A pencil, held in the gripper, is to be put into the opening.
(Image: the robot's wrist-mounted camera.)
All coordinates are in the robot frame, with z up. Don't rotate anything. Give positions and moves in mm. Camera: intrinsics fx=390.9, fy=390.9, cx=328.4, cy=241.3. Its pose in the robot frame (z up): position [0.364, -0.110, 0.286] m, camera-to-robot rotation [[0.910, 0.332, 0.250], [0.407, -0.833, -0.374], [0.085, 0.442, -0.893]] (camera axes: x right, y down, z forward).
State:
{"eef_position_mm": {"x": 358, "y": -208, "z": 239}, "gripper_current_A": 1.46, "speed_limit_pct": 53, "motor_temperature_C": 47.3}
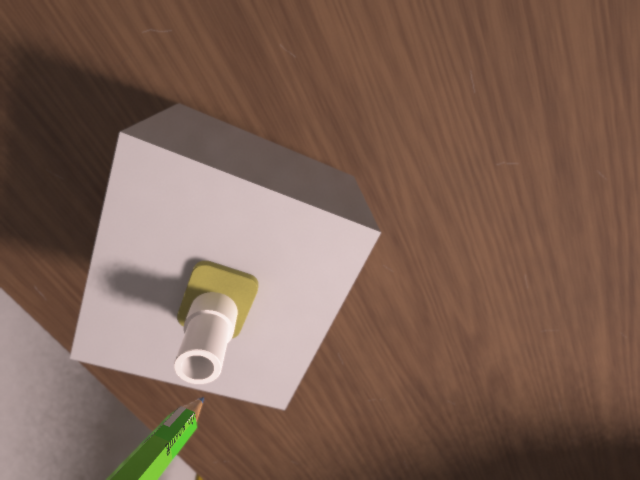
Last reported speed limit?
53%
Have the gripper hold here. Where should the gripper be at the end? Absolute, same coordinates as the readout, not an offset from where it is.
{"x": 358, "y": -208, "z": 239}
